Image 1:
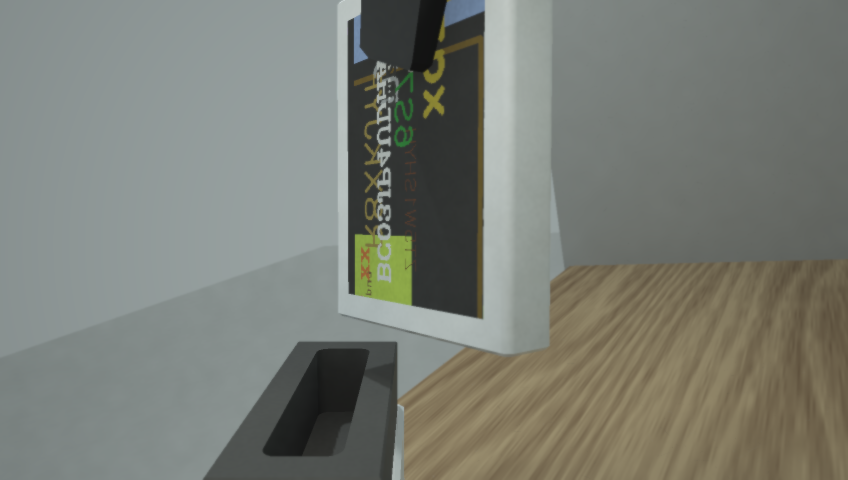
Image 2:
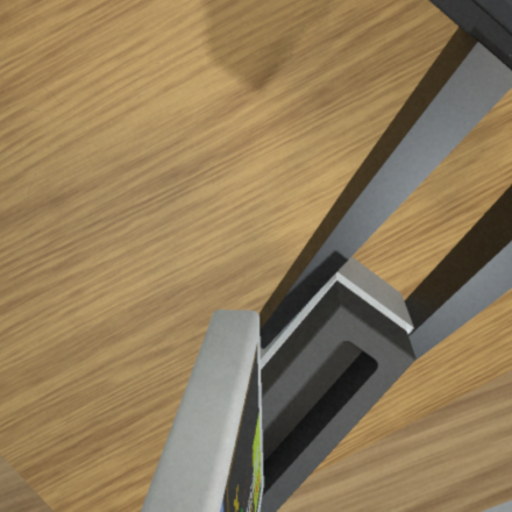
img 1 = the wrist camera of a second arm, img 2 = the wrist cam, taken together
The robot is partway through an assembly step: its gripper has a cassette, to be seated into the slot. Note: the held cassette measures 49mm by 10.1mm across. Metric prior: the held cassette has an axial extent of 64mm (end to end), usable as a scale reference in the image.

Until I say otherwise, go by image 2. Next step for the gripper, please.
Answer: Swing the cassette's tail end 3° right and 4° closer to the camera, pivoting on its leading end. Roll it 38° clockwise, as seen from its tail end. Move the cassette 14.6 mm right and 11.9 mm farther from the camera. Then push it straight in.
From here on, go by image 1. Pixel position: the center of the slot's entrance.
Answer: (327, 390)
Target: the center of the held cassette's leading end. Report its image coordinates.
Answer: (427, 329)
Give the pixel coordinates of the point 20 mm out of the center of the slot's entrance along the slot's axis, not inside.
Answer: (325, 284)
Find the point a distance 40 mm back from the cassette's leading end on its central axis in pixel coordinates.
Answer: (428, 107)
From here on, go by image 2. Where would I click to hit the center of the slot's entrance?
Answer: (299, 422)
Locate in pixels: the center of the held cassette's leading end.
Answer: (239, 403)
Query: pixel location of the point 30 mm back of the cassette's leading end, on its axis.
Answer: (217, 499)
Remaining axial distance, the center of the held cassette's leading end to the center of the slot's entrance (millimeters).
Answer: 12.1 mm
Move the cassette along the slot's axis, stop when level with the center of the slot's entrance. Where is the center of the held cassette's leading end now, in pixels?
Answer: (244, 377)
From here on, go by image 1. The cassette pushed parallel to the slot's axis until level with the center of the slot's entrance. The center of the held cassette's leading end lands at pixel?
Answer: (427, 393)
